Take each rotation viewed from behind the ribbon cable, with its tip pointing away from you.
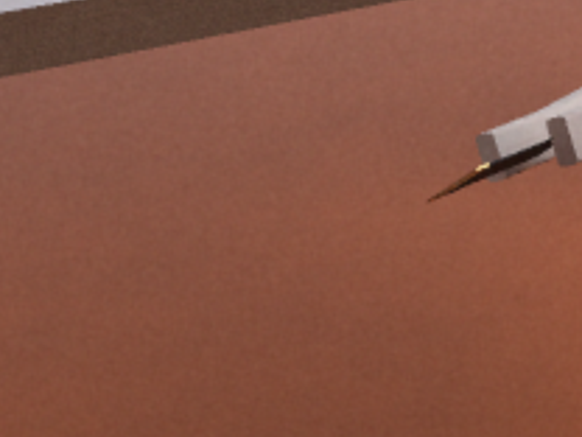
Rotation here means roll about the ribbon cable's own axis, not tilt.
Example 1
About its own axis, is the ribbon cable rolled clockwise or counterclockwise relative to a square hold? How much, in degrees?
Clockwise, 15 degrees

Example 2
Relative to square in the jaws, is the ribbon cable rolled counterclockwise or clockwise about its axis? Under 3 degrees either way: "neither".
Clockwise
